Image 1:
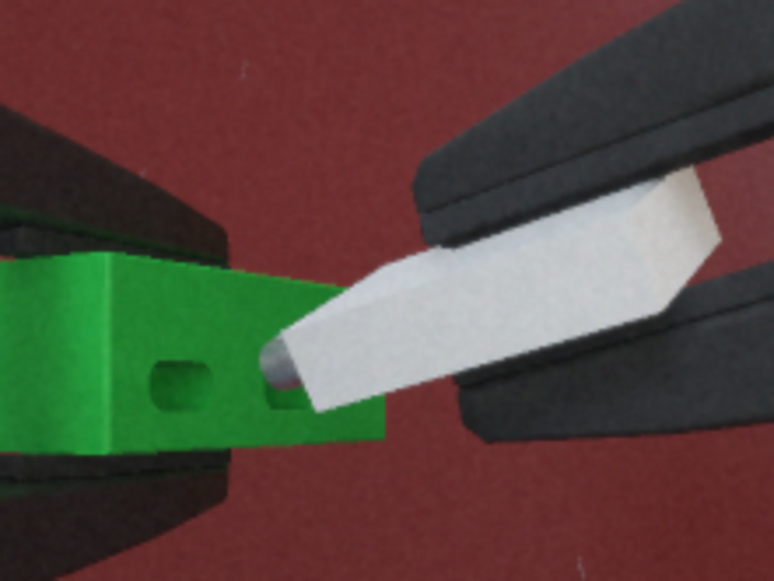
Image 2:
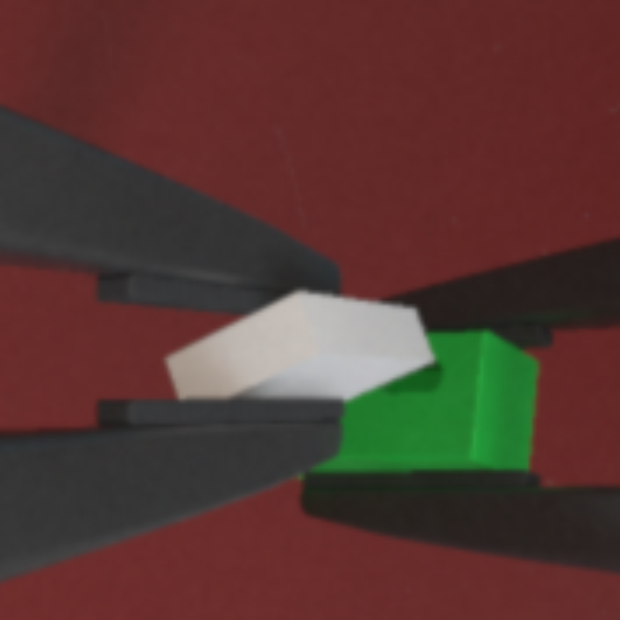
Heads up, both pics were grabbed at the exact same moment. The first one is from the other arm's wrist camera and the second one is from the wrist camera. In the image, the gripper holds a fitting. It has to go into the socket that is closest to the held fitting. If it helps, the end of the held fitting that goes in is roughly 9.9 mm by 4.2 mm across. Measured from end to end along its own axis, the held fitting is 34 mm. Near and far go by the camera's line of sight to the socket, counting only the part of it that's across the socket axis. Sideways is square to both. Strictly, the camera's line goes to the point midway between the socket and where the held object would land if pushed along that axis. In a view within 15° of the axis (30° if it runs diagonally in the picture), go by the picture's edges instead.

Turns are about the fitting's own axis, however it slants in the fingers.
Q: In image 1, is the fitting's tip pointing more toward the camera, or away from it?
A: Away

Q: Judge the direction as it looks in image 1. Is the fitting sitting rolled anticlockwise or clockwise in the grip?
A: Anticlockwise

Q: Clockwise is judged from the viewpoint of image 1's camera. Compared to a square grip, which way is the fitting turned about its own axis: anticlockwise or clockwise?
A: Anticlockwise
